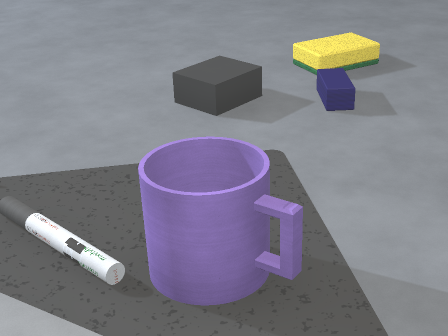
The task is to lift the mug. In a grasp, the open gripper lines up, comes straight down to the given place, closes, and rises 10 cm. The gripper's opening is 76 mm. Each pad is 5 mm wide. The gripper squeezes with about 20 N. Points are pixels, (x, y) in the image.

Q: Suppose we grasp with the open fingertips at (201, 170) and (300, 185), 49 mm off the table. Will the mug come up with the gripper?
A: No
